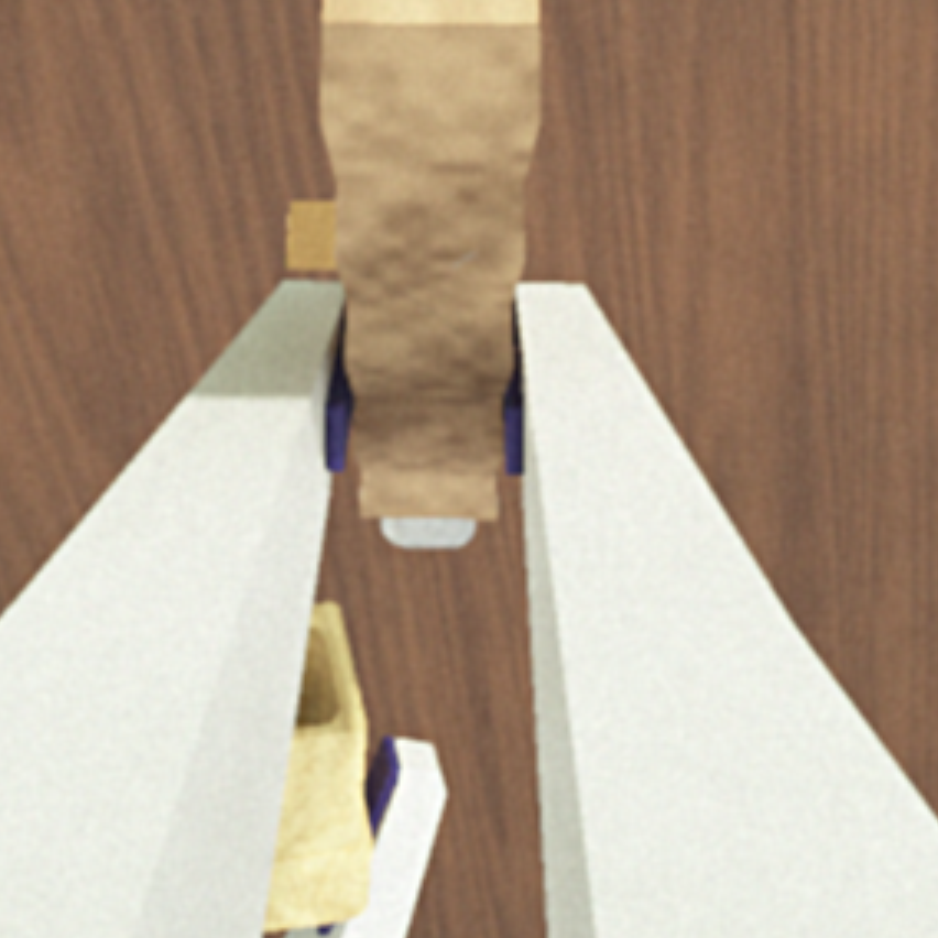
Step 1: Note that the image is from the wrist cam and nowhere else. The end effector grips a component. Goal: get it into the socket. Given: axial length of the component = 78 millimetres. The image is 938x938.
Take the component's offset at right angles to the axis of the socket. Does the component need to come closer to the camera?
No.
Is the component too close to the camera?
Yes.
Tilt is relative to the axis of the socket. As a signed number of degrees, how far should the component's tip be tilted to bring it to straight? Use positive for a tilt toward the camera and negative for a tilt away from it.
+33.9°
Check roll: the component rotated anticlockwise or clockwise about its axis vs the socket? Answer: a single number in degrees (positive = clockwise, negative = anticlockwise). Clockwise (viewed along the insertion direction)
11.8
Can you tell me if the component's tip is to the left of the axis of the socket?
No
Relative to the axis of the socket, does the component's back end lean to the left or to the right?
Left
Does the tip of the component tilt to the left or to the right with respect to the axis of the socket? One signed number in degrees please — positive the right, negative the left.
3.1
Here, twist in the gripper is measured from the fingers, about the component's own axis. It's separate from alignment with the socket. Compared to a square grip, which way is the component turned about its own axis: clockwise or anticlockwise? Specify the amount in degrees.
Anticlockwise, 0.6 deg
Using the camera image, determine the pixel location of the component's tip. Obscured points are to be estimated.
(428, 471)
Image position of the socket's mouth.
(290, 668)
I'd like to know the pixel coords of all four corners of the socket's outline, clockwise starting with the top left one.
(242, 623), (322, 616), (343, 717), (255, 726)
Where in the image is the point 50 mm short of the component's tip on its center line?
(430, 186)
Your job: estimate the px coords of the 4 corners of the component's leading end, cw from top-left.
(386, 401), (471, 402), (473, 546), (382, 544)
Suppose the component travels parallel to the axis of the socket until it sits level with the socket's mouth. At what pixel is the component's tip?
(410, 736)
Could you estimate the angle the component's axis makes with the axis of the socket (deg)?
34.0 deg
